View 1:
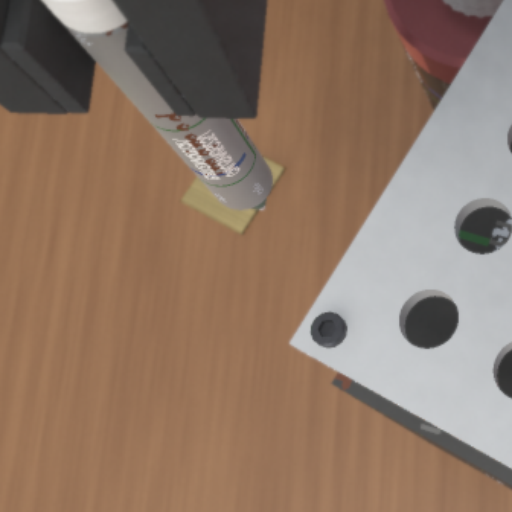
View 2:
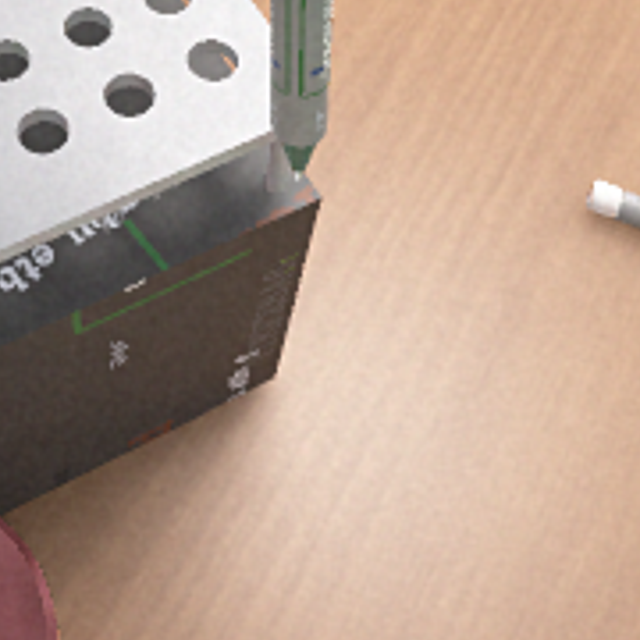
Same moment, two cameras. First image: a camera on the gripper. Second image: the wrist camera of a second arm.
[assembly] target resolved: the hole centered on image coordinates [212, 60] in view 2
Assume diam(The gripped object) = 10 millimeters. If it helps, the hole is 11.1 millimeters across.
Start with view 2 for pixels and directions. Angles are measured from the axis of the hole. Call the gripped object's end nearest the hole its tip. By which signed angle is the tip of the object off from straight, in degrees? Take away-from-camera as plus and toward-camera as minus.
-6°
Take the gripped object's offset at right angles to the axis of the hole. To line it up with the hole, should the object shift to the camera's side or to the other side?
the other side
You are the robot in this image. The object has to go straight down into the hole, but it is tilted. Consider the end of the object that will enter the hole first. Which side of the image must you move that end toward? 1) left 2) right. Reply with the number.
1
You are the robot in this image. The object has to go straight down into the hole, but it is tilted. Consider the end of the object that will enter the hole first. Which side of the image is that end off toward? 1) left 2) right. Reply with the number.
2
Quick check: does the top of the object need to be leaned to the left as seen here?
No.
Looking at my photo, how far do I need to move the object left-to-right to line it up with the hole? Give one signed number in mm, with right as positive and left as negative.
-20 mm
